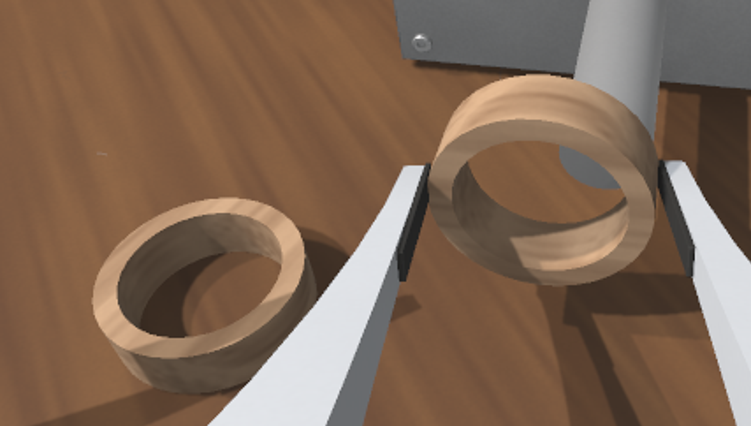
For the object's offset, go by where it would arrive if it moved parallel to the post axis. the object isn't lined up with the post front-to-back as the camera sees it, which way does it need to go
forward, toward the camera

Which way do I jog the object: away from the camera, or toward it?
toward

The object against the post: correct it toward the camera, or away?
toward the camera

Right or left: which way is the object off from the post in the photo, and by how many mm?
Left, 8.0 mm

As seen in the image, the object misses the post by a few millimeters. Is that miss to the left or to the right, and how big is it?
To the left, 8.0 mm

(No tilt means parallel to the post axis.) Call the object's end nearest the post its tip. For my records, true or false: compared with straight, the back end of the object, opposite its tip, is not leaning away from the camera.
True
